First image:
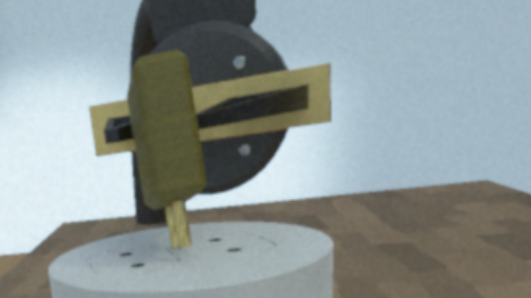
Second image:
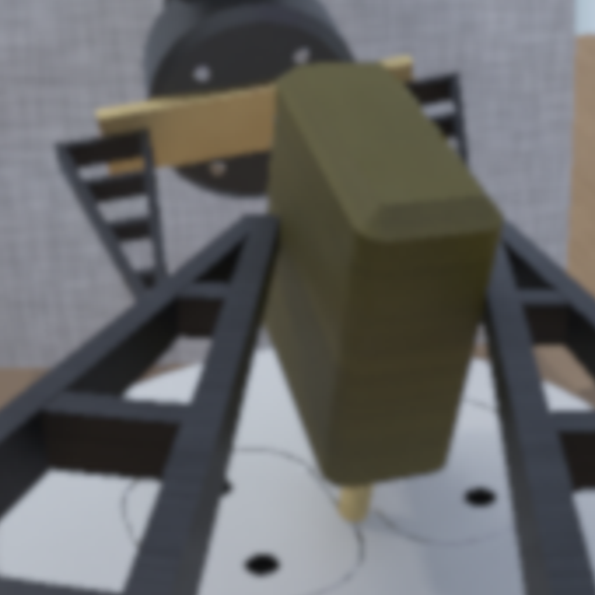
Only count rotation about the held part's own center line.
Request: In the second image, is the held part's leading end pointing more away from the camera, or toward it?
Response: away

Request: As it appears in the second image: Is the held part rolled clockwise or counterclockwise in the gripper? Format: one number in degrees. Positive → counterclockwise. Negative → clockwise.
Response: 19
